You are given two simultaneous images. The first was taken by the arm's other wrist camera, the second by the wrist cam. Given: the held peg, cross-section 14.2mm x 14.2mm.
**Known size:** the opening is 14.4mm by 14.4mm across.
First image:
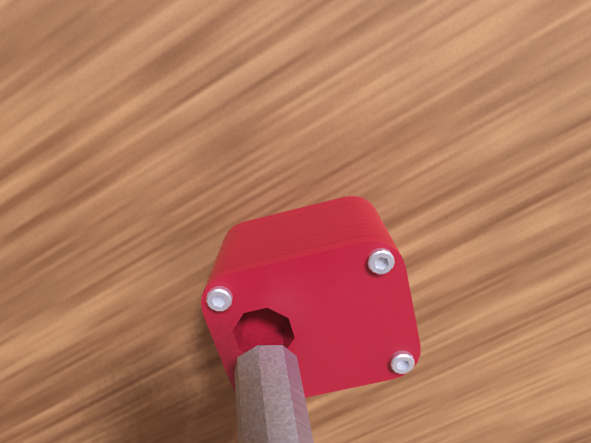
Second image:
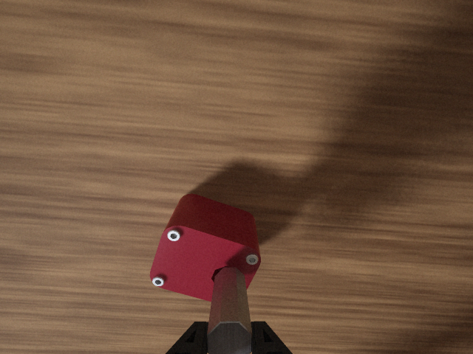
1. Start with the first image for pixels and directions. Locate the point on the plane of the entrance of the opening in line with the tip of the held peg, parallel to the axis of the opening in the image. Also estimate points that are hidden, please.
x=266, y=348
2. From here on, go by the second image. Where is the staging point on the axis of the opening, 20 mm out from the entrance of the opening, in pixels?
x=224, y=314
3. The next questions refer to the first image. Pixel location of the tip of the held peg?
x=265, y=363
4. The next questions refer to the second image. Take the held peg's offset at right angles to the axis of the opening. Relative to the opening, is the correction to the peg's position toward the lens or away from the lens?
Away from the lens
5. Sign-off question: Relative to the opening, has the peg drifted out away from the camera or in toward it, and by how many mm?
In toward the camera, 3.8 mm
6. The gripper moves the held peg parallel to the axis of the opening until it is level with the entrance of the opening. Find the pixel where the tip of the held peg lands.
x=230, y=272
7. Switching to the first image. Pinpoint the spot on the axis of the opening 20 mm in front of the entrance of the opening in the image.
x=257, y=393
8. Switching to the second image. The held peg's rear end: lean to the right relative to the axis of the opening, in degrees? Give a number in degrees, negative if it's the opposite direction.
+1
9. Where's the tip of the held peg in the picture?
x=229, y=281
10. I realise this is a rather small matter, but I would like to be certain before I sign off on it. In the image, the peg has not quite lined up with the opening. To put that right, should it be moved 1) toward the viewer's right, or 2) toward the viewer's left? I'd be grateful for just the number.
2
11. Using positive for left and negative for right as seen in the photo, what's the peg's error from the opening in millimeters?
-1.7 mm
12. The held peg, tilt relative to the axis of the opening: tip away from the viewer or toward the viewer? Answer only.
Away
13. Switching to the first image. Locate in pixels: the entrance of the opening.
x=263, y=334
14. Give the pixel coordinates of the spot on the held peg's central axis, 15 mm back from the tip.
x=273, y=423
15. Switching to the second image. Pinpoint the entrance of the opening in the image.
x=226, y=278
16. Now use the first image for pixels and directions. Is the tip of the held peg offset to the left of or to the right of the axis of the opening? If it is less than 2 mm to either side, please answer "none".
none
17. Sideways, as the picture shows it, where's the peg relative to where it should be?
Too far right
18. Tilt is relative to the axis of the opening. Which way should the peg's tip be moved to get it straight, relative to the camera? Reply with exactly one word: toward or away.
away
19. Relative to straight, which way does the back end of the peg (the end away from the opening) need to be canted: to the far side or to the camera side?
Camera side
